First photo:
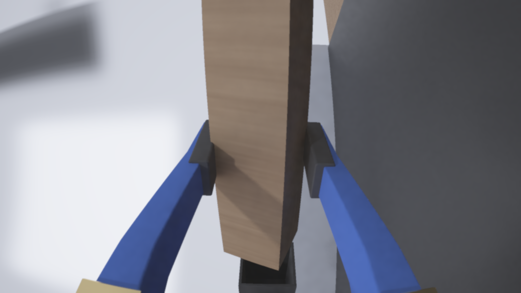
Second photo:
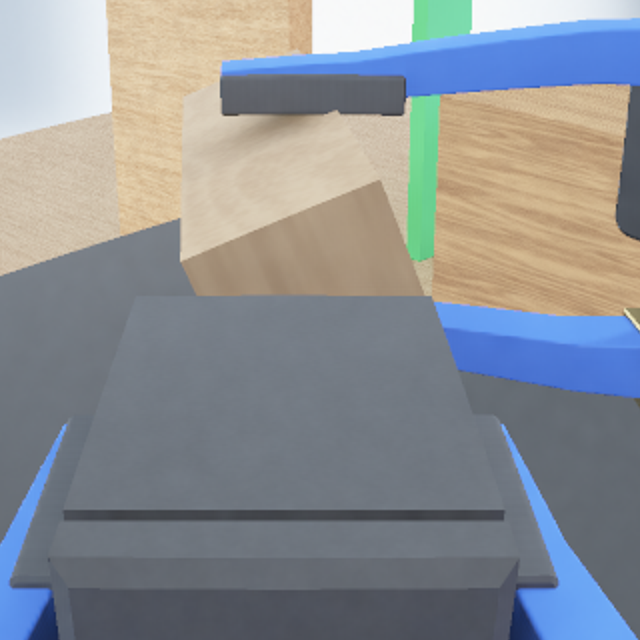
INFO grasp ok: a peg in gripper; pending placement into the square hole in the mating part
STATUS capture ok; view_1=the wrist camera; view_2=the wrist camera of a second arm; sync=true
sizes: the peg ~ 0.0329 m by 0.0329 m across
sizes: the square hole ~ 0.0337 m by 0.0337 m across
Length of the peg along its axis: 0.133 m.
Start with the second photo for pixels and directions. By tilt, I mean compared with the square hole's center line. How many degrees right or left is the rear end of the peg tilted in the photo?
5° left.

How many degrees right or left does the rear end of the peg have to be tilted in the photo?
5° right.

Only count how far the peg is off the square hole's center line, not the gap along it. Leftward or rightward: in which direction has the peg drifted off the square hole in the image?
Rightward

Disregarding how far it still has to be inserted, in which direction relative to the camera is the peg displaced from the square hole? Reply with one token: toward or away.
toward
